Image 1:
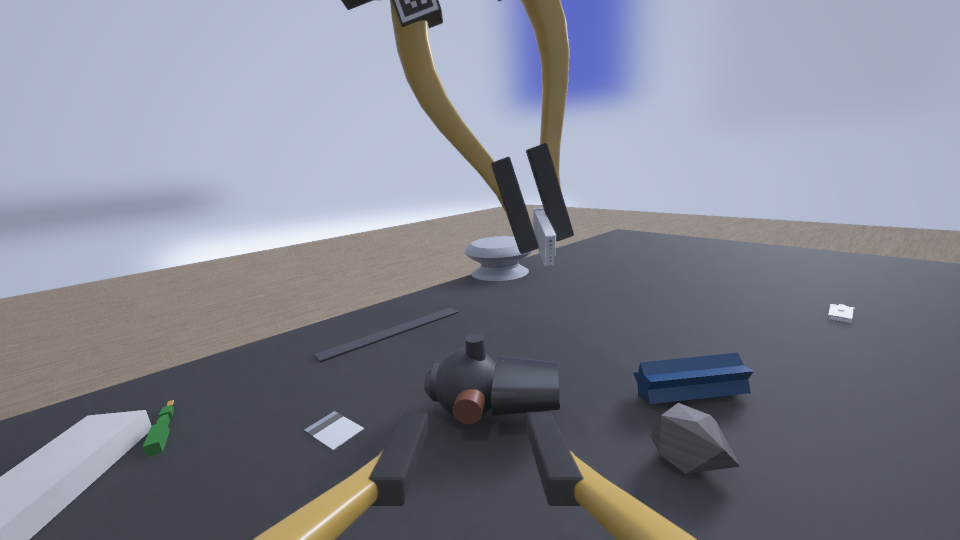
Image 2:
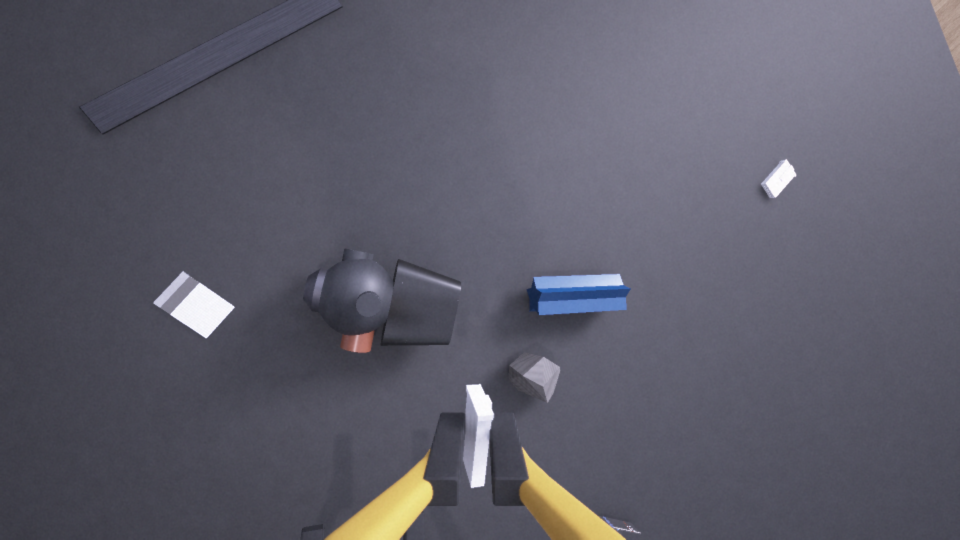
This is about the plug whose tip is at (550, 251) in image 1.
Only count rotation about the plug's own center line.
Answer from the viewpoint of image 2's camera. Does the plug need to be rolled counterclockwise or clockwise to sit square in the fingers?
clockwise
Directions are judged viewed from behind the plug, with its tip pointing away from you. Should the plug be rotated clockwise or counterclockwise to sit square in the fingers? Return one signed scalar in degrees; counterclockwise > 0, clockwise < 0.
-14.8
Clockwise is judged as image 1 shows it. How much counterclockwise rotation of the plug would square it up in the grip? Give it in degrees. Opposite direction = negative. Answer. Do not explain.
14.8
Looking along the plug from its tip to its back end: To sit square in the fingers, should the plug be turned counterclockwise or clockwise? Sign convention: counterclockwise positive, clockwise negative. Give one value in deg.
14.8
